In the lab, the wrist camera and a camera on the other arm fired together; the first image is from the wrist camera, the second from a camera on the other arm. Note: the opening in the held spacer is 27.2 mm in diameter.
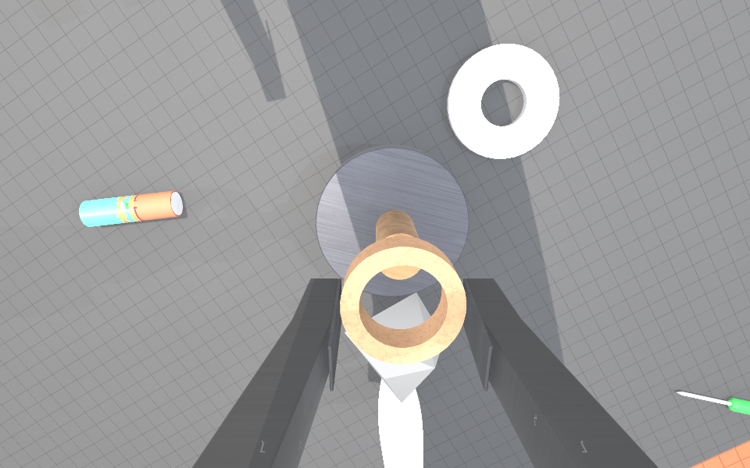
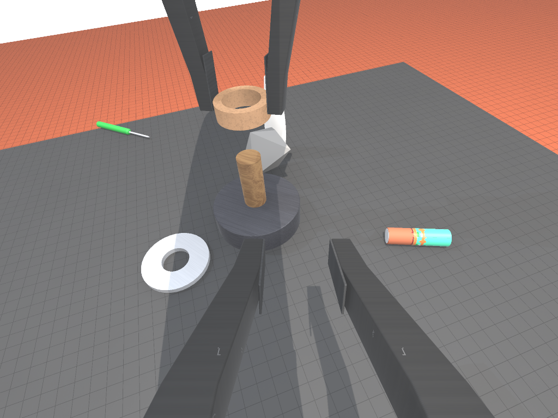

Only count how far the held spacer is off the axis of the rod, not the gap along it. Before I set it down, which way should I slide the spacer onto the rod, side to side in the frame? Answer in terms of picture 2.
Left

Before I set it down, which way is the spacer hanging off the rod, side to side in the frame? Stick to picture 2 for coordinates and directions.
Right

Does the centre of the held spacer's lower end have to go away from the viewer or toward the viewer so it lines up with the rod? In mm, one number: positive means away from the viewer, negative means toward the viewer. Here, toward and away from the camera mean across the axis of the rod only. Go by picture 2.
-1

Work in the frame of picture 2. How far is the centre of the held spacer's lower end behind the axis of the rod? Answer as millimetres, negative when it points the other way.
1
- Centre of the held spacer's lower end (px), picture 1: (400, 292)
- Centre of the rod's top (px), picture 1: (399, 256)
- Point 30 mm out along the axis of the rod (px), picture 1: (404, 282)
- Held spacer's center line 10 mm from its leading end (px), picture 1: (402, 303)
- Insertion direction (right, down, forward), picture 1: [0.00, -0.25, 0.97]
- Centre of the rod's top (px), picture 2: (248, 156)
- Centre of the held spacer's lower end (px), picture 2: (244, 115)
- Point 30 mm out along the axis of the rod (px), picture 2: (242, 123)
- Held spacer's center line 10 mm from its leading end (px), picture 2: (241, 102)
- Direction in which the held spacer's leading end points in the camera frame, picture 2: [0.06, 0.68, 0.73]
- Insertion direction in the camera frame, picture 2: [0.06, 0.68, 0.73]
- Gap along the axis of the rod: 35 mm
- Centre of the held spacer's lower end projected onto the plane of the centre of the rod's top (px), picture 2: (250, 155)
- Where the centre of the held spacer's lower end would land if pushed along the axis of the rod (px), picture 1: (396, 259)
